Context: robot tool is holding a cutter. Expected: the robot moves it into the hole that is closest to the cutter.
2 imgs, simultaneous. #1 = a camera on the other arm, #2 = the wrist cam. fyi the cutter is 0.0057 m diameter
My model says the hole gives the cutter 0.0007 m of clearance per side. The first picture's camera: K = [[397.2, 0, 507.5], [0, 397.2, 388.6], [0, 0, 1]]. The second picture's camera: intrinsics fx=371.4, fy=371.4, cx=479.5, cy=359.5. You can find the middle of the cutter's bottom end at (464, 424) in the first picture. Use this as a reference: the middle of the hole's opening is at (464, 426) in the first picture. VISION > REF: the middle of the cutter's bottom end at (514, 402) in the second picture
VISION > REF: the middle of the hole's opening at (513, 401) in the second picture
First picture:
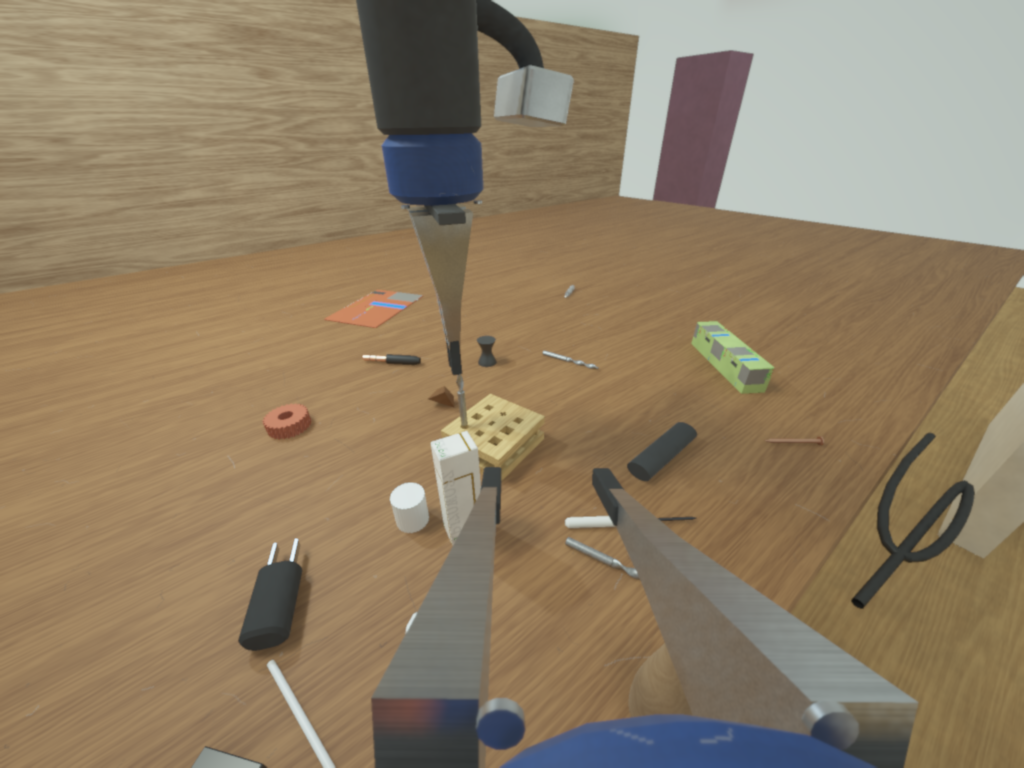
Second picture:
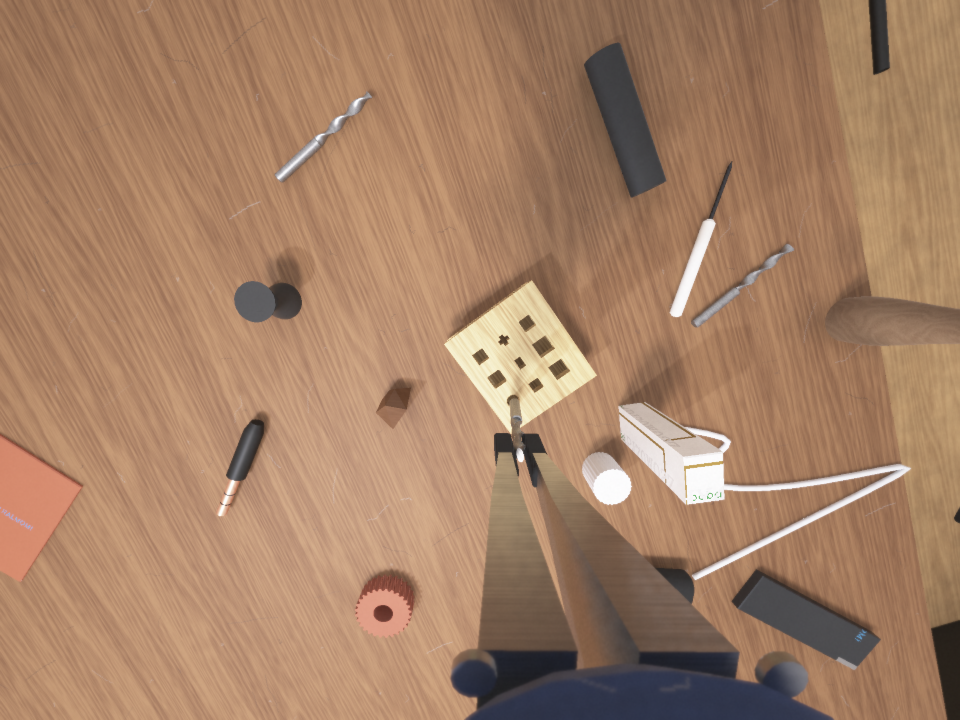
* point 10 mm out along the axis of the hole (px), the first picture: (463, 416)
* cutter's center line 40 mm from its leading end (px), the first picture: (459, 381)
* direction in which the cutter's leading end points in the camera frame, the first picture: [0.04, 0.86, 0.50]
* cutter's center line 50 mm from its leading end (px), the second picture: (518, 435)
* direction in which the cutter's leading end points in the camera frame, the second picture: [0.06, -0.17, 0.98]
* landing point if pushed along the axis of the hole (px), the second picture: (514, 401)
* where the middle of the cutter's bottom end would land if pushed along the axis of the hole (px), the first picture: (464, 426)

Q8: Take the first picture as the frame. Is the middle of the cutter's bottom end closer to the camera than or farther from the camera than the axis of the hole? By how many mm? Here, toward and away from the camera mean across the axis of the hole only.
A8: closer, 0.6 mm

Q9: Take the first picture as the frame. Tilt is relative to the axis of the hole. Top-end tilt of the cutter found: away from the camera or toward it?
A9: The top end is tilted 3.7° away from the camera.

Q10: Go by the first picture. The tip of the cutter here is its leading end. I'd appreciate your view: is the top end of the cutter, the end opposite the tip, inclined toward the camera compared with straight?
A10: No
